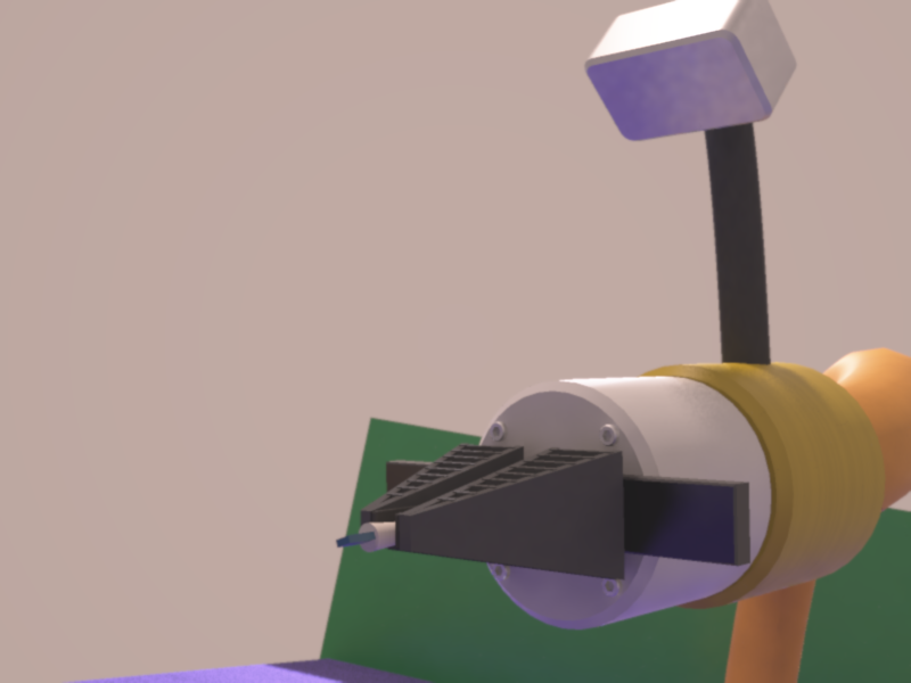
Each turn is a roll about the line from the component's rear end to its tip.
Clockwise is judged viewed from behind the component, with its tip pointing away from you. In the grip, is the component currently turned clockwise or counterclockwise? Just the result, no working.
clockwise
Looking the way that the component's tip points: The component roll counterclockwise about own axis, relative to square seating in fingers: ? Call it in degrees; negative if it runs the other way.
-18
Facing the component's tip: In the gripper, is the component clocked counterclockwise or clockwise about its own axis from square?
counterclockwise
